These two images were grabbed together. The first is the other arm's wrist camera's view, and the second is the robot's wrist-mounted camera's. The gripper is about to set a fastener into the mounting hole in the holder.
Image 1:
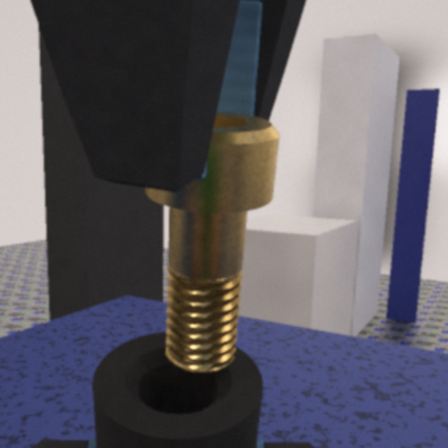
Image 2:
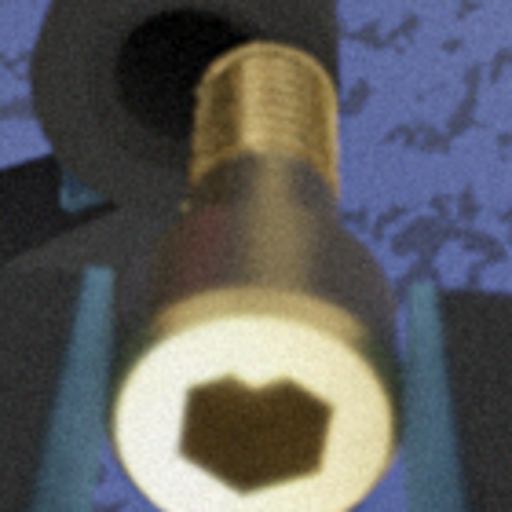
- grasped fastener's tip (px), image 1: [200, 353]
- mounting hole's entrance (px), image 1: [178, 377]
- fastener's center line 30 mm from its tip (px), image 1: [212, 139]
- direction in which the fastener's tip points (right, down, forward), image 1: [-0.04, 0.91, 0.42]
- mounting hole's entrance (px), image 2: [184, 86]
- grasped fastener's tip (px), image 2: [267, 102]
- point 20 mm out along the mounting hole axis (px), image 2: [157, 258]
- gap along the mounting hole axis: 0.2 mm
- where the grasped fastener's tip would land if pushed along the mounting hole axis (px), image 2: [267, 101]
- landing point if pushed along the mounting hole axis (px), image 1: [200, 354]
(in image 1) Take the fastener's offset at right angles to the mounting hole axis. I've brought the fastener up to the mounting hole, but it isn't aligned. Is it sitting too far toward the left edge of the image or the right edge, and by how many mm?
The right edge, 2.9 mm
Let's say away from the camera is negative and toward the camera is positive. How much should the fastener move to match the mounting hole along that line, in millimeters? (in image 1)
+5.2 mm
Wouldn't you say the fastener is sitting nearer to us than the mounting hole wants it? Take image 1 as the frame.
No
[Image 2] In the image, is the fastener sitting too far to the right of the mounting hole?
Yes
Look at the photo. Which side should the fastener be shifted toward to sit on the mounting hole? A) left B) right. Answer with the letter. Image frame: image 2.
A
